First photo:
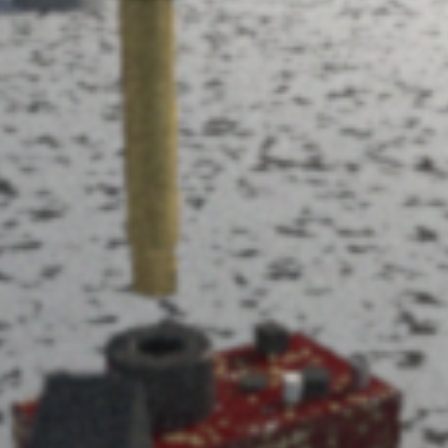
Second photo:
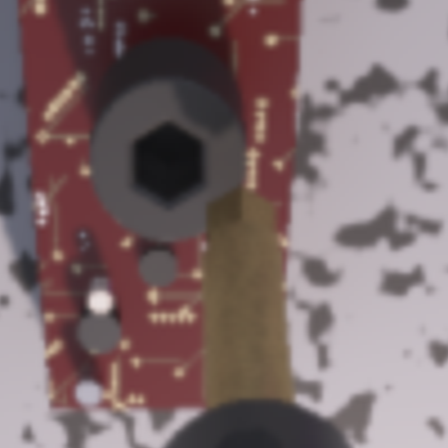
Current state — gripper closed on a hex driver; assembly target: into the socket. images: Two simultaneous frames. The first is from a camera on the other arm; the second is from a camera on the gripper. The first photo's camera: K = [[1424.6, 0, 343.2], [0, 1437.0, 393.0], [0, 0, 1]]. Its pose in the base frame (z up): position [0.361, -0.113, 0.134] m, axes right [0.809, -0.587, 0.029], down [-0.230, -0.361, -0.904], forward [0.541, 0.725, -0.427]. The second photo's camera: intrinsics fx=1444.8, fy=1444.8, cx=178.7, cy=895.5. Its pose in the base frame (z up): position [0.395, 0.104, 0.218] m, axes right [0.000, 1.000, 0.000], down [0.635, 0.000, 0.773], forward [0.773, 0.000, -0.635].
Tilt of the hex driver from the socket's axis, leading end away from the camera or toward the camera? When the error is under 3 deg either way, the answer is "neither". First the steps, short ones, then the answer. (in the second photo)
Leading end at x=239, y=221
30 mm back along its center line: x=246, y=346
If it were straight, that would be at x=246, y=346
The difference has a component of 0.0 px away from the camera
At about 8.1 px/mm, that's 0.0 / 8.1 = 0.0 mm
Its back end leans asin(0.0 / 30) = 0° that way
Answer: neither
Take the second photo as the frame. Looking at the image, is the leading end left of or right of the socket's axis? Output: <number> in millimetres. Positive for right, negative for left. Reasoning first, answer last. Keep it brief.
Leading end at x=239, y=221, socket at x=168, y=164
Gap along the axis ≈ 6.6 mm
Pushed straight in, it lands at x=238, y=197
Its miss has a component of 69.3 px right
Scale that way ≈ 7.72 px/mm
Offset = 69.3 / 7.72 = 9.0 mm
Answer: 9.0
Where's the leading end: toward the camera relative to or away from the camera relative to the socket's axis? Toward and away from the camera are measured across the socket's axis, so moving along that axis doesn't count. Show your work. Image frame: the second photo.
The second photo: leading end at x=239, y=221, socket at x=168, y=164
The first photo: leading end at x=154, y=291, socket at x=159, y=344
Let g be the gap along the axis, d the offset away from the second photo's camera, and s the offset to the right in the second photo
s ≈ 9.0 mm
In the second photo it looks 6.4 mm out along the axis: 0.4 g + 0.91 d - 0.05 s = 6.4
In the first photo it looks 10.0 mm out along the axis: 0.92 g + 0.2 d + 0.34 s = 10.0
Solving: g = 6.5 mm, d = 4.7 mm
Answer: Away
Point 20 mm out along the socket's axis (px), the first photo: x=156, y=241
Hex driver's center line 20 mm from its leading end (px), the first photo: x=151, y=188
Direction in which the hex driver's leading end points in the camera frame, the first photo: [-0.03, 0.90, 0.43]
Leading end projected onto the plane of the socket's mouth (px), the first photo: x=155, y=323
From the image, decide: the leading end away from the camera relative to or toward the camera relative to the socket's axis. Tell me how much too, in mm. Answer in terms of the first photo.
10.0 mm away
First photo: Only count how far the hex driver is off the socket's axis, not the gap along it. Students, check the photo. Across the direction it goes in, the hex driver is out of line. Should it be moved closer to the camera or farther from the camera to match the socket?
Closer
